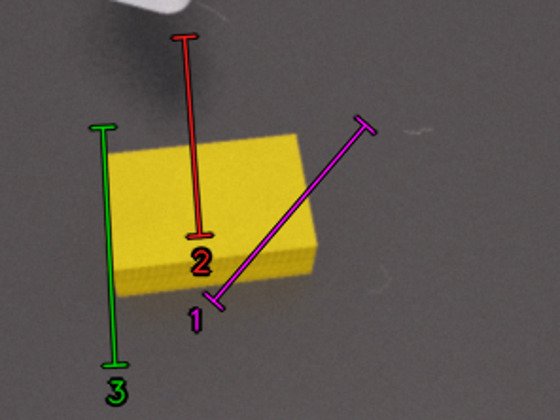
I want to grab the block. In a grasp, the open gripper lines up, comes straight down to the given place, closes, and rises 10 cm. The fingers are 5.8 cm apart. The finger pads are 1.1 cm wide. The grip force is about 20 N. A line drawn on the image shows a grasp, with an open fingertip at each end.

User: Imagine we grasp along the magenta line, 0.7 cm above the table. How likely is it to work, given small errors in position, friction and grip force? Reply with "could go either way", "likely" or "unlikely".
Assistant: unlikely
